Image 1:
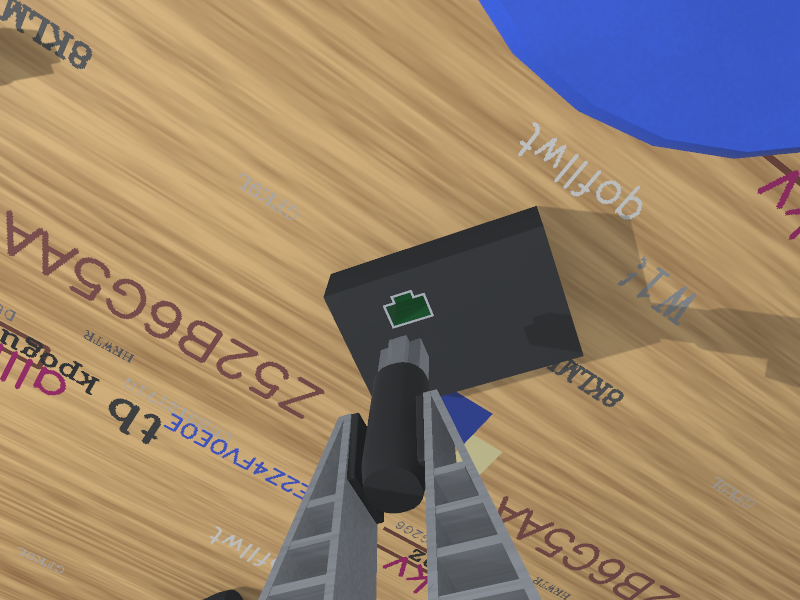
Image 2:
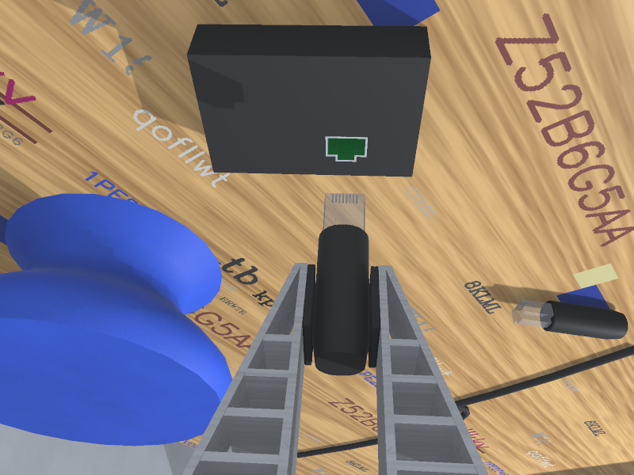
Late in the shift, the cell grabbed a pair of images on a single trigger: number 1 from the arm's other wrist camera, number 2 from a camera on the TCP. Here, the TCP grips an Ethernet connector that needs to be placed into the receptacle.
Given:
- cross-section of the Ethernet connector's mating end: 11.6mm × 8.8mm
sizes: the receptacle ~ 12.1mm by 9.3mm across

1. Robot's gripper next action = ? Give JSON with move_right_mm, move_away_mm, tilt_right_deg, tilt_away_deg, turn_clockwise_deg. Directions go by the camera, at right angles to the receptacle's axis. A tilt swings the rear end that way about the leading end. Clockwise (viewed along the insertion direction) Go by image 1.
{"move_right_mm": -0.1, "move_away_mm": -0.1, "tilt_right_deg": 0, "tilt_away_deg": 0, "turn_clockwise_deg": 0}
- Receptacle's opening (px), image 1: (408, 310)
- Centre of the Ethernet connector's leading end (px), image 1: (405, 353)
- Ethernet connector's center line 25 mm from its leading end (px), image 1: (400, 409)
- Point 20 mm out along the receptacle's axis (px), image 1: (405, 345)
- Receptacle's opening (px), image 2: (346, 146)
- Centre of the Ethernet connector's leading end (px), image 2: (344, 200)
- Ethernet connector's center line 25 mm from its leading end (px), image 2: (342, 268)
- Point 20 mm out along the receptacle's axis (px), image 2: (345, 191)
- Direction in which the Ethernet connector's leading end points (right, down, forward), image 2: [0.05, -0.78, 0.63]
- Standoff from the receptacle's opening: 24 mm
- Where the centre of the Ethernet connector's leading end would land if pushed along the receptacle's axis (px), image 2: (346, 146)
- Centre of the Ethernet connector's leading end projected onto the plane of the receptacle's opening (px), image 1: (408, 311)
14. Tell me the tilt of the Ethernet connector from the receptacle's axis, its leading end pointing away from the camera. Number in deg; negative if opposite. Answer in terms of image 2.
0
